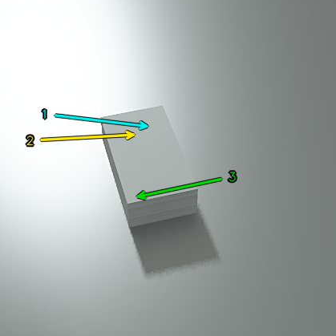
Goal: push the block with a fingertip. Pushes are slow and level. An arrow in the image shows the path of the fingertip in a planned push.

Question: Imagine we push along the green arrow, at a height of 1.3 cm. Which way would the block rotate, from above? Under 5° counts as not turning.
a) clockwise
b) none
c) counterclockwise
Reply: a
